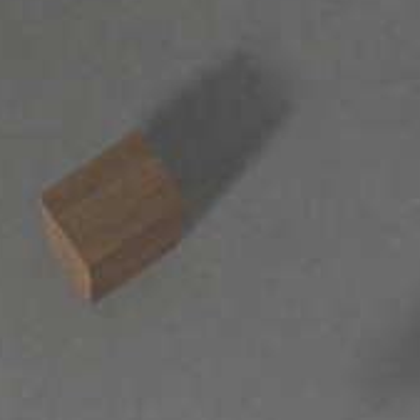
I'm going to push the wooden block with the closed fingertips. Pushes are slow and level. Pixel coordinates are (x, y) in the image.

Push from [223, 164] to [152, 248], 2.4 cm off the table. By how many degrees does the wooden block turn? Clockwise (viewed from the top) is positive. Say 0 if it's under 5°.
48
